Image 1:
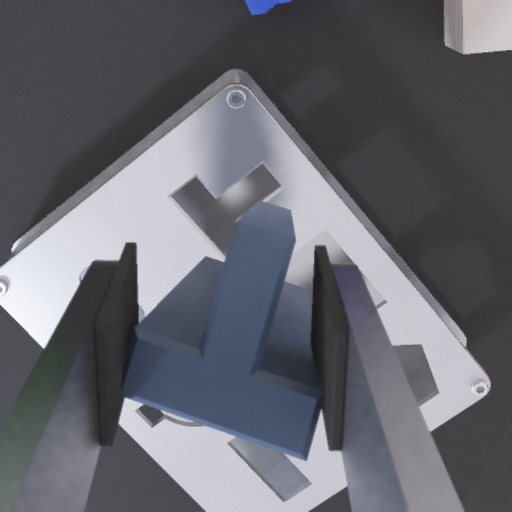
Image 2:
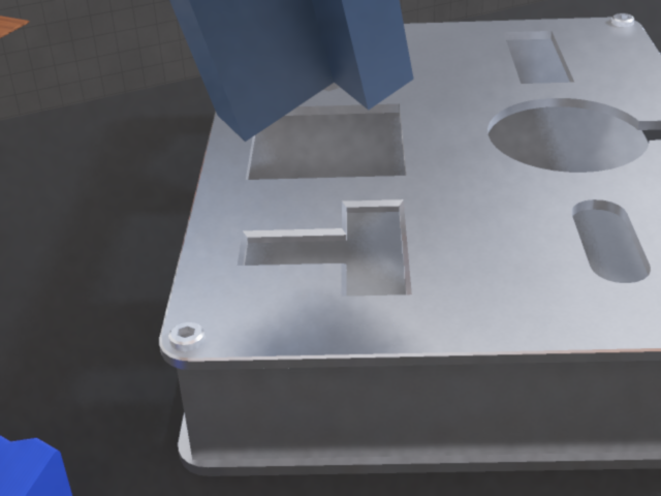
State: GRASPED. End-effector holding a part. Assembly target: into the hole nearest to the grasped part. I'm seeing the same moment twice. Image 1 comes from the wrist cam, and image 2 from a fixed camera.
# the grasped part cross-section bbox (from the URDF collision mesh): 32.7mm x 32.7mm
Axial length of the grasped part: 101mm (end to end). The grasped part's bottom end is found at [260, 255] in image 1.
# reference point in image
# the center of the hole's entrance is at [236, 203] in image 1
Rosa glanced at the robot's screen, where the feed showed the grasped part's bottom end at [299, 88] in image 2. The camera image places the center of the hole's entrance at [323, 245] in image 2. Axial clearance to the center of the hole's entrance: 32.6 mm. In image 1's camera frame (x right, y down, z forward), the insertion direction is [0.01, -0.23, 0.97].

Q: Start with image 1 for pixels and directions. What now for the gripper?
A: Tilt the part's back end 3° right and 20° farther from the camera, pivoting on its tip. Roll it 35° clockwise, as seen from its back end. Move the part 7.6 mm left and 4.3 mm closer to the camera. Then push it straight in.
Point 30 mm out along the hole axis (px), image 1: [235, 239]
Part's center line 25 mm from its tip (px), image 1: [257, 266]
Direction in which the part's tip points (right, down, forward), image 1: [0.09, 0.11, 0.99]
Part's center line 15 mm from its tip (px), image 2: [281, 30]
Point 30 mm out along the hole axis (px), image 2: [316, 117]
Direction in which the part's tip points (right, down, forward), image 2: [0.20, 0.59, 0.78]
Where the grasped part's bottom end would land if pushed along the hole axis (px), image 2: [308, 225]
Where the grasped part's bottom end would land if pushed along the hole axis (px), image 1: [257, 213]
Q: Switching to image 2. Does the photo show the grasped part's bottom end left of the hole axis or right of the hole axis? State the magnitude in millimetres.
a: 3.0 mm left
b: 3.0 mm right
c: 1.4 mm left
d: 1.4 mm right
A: a
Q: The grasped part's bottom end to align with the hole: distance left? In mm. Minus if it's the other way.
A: -3.0
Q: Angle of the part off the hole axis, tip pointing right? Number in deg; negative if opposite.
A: +10
